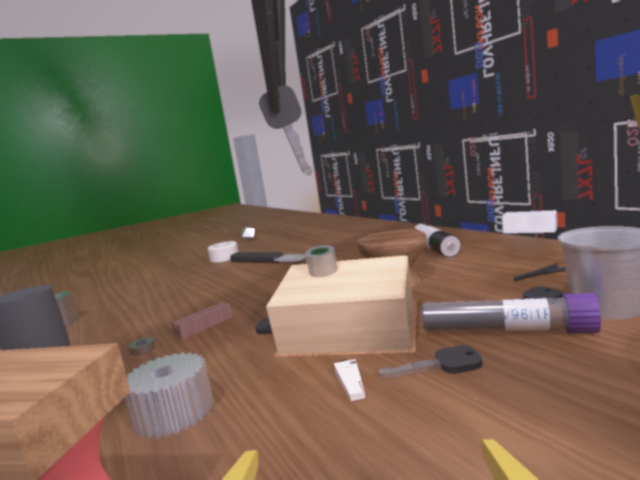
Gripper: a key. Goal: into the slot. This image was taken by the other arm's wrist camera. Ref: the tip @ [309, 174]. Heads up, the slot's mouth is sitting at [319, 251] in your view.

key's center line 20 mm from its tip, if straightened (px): [303, 141]

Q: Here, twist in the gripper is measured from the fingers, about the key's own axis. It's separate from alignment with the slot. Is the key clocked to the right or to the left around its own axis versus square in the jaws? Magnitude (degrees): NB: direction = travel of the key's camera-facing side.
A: Hard to tell from this view: probably between 1° right and 46° right. I'd look again from closer, or from another side.
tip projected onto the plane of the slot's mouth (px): [324, 250]
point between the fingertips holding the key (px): [278, 111]
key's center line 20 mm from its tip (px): [296, 143]

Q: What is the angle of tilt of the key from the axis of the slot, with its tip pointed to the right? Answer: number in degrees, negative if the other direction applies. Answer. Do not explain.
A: 12

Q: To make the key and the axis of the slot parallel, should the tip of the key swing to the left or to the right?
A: left

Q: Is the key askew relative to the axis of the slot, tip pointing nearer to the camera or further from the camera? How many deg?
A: 1° further
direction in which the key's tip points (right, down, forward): [0.38, 0.85, 0.36]
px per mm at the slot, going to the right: 1.6

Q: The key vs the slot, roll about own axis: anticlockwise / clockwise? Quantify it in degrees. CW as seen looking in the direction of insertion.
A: Unclear from this view: probably between 16° anticlockwise and 61° anticlockwise. A closer look or another angle would help.
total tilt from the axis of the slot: 12°
